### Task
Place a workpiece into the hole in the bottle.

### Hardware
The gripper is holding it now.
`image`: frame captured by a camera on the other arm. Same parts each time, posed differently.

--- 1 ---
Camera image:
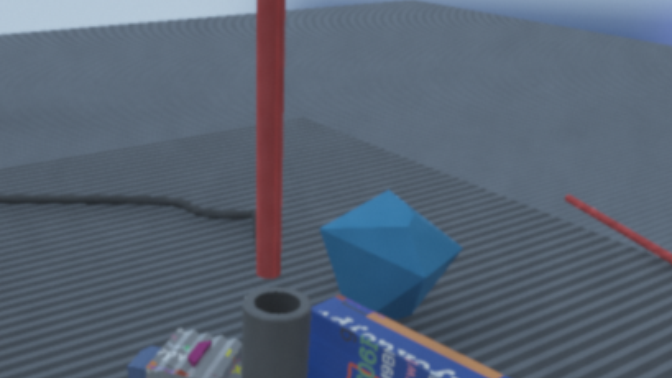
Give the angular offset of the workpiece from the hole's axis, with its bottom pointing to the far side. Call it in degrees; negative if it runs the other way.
+3
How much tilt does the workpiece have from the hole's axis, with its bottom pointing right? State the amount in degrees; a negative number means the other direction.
+1
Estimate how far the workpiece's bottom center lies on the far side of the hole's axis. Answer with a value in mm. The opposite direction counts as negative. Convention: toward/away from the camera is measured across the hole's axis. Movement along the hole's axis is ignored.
-5.7
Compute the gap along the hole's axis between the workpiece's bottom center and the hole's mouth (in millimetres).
10.4 mm

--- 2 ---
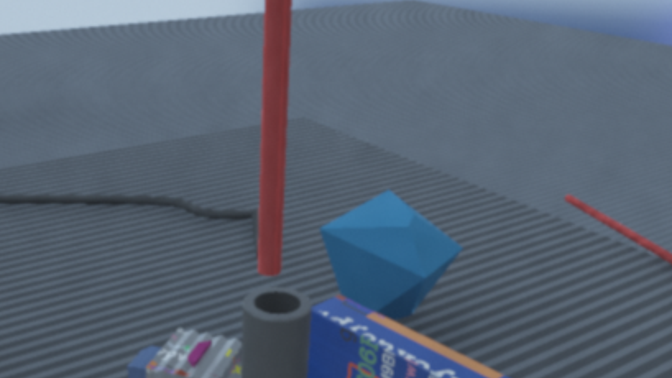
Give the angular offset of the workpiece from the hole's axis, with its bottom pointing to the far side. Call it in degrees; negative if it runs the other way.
0
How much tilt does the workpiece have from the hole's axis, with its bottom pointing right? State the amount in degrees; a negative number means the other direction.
0
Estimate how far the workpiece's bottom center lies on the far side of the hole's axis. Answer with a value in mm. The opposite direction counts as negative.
+1.1
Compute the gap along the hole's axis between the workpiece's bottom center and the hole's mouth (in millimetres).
7.5 mm

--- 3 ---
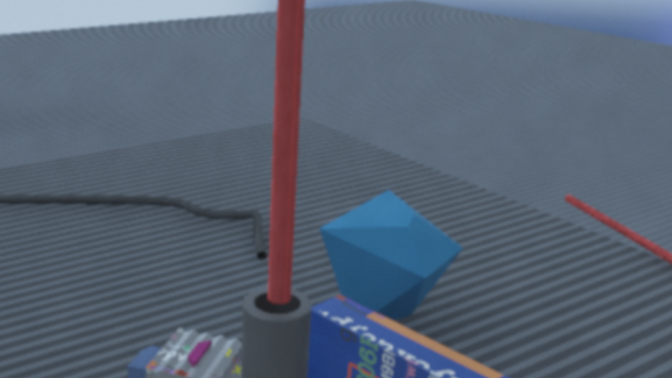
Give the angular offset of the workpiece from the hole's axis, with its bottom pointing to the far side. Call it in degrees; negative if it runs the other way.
0
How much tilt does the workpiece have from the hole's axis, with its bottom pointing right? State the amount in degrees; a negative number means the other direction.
0
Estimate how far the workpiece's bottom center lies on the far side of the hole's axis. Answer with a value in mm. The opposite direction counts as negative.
+0.4
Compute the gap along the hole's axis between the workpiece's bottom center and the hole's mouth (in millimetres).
1.0 mm

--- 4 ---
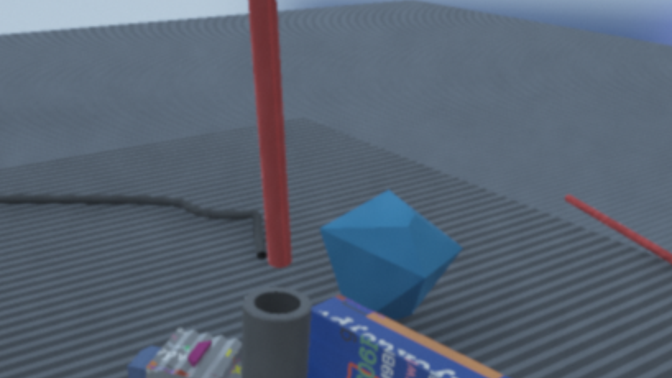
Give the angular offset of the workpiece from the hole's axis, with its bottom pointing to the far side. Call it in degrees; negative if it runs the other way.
+9
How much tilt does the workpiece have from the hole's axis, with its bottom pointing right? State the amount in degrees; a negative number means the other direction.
+5
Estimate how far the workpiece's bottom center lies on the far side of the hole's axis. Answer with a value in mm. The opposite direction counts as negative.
+1.5
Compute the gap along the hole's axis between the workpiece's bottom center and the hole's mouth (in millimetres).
9.9 mm

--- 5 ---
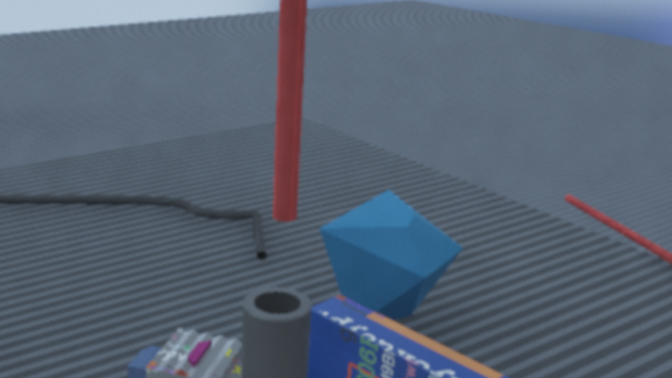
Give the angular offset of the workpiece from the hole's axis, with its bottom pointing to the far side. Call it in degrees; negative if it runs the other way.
0
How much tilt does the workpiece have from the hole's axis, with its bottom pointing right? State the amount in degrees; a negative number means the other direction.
0
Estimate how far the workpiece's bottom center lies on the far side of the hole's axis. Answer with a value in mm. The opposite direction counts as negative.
+1.2
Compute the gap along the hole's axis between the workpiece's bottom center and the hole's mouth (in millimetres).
20.6 mm

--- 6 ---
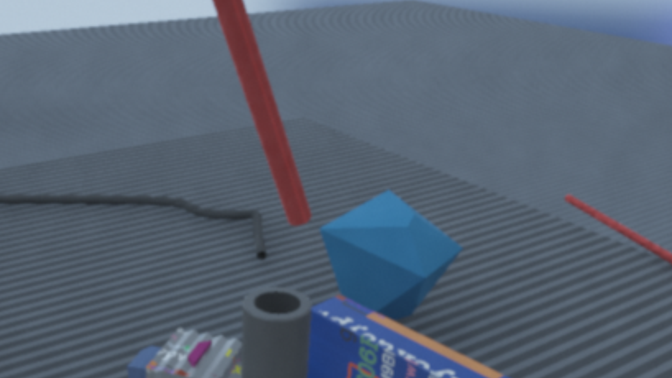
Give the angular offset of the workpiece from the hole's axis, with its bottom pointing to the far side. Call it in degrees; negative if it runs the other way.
+16
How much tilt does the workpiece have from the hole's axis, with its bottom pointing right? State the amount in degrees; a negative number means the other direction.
+17
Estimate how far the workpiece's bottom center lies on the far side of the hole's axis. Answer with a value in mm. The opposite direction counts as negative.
+2.3
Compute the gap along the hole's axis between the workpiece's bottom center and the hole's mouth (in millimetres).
20.2 mm

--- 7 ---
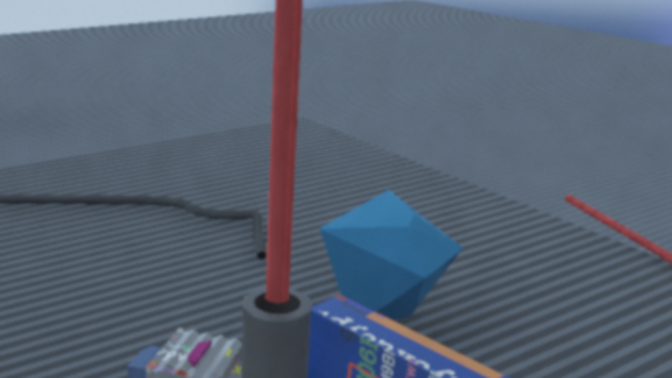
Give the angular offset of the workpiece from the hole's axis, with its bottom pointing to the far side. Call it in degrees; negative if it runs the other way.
0
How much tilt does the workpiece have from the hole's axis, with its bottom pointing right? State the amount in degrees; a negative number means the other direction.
0
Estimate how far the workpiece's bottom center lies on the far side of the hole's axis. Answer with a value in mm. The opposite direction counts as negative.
0.0
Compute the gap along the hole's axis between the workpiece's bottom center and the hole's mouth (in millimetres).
1.4 mm
